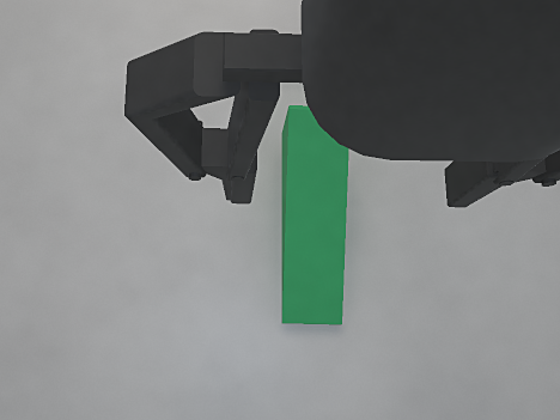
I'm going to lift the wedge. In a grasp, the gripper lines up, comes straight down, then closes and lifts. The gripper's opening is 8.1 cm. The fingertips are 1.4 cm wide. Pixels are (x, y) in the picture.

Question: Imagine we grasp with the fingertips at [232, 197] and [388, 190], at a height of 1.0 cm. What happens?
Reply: It's held firmly, and lifts cleanly.
